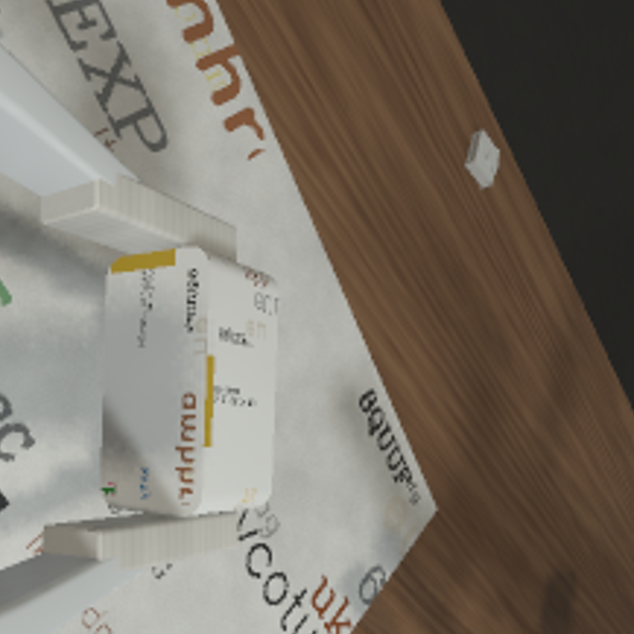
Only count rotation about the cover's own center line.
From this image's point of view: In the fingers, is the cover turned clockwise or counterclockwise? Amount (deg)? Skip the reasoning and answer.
3° clockwise
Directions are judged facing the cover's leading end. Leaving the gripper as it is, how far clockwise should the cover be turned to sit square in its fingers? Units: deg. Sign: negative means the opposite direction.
3
